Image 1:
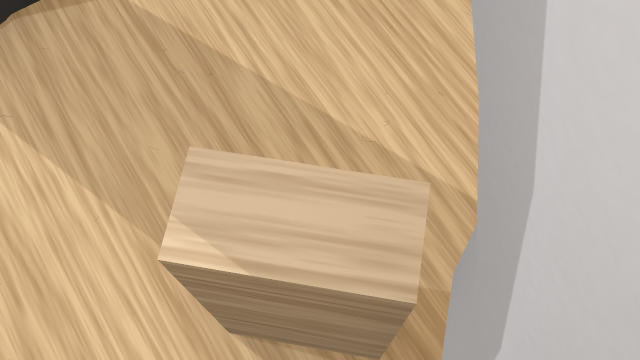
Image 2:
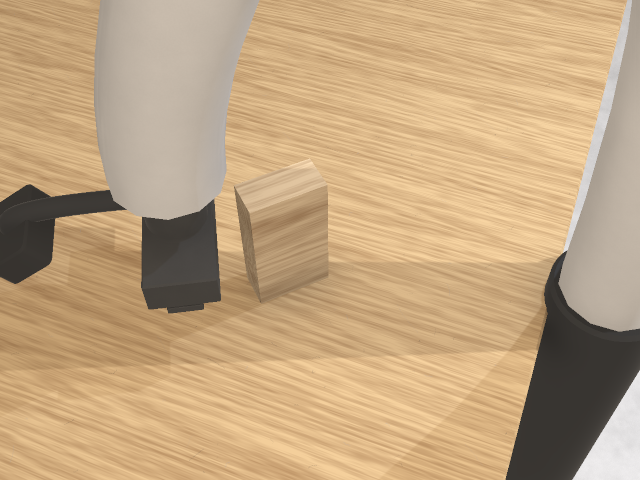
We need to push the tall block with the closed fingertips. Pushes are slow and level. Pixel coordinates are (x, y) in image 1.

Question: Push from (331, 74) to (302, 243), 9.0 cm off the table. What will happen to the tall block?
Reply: It starts to tip over.
